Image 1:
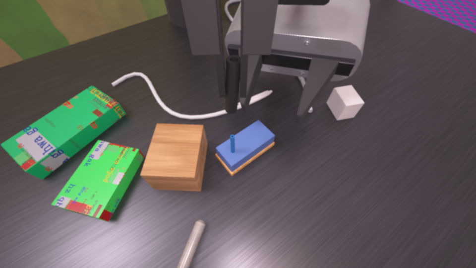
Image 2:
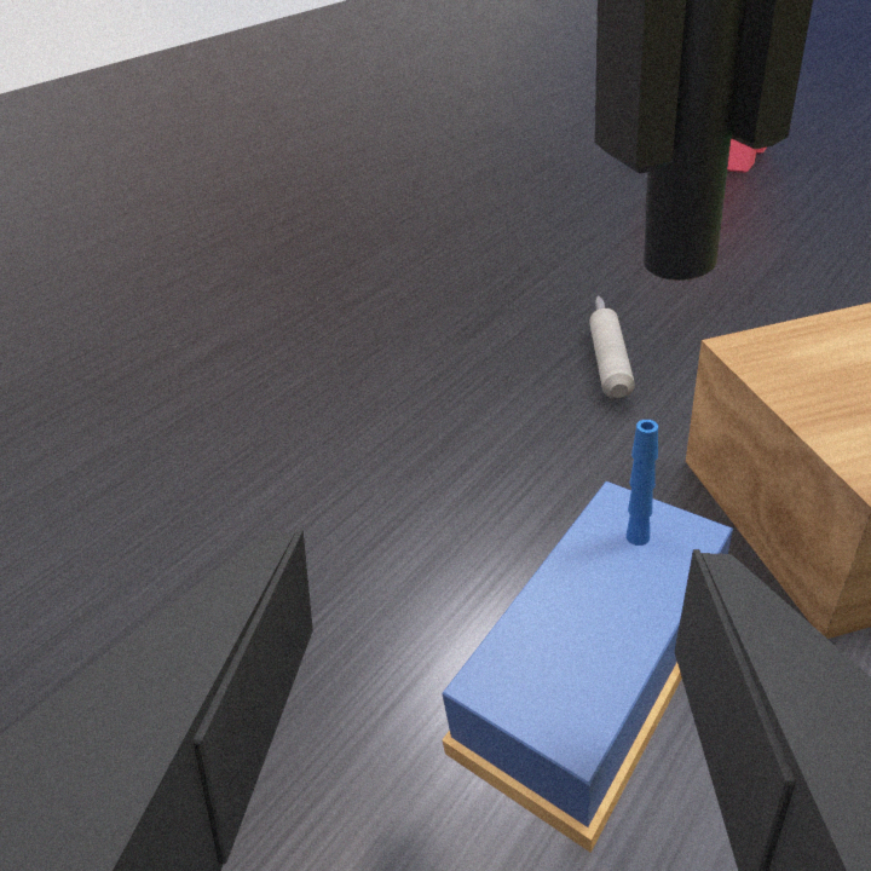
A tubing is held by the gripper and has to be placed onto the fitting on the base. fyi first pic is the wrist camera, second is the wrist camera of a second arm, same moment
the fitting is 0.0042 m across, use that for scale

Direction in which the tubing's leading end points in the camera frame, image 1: [-0.07, 0.61, 0.79]
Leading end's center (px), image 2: (679, 262)
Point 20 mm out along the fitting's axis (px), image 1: (231, 121)
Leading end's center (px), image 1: (231, 109)
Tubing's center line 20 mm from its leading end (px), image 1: (232, 88)

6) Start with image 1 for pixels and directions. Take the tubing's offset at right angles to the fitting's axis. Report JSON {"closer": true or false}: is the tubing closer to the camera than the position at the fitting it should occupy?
{"closer": false}

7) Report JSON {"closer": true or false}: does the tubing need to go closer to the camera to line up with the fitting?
{"closer": true}

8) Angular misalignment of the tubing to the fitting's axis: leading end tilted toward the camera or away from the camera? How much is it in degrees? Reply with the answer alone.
3 degrees toward
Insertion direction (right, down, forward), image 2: [0.10, 0.78, 0.62]
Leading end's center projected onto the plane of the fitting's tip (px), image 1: (232, 132)

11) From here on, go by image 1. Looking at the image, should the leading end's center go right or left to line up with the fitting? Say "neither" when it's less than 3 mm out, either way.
neither
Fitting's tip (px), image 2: (647, 425)
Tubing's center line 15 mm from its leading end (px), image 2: (688, 145)
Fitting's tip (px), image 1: (232, 136)

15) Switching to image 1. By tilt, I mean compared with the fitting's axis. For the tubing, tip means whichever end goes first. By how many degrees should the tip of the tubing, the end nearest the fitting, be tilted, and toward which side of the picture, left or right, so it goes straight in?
4° to the right
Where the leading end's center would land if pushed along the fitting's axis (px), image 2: (661, 440)
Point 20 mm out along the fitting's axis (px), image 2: (656, 314)

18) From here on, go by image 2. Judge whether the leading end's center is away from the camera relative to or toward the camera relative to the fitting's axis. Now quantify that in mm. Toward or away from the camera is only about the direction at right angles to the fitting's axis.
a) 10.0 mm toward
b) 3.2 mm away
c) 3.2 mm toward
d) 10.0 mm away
c
